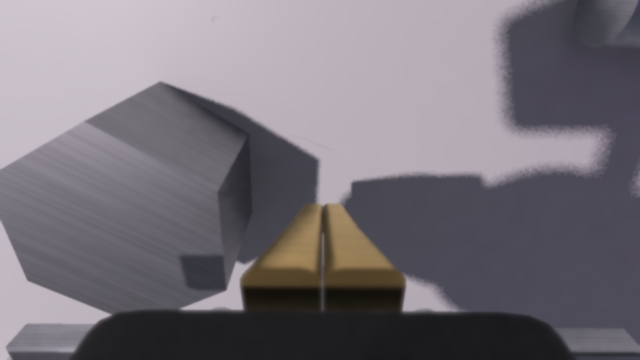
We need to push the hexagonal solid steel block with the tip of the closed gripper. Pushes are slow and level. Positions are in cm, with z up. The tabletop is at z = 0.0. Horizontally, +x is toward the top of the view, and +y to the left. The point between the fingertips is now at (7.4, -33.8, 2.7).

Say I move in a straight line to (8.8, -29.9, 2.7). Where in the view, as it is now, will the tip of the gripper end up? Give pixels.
(191, 179)

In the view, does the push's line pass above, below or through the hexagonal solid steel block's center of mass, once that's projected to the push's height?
Above it

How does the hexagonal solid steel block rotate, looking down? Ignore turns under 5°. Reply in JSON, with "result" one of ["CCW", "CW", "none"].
{"result": "CCW"}
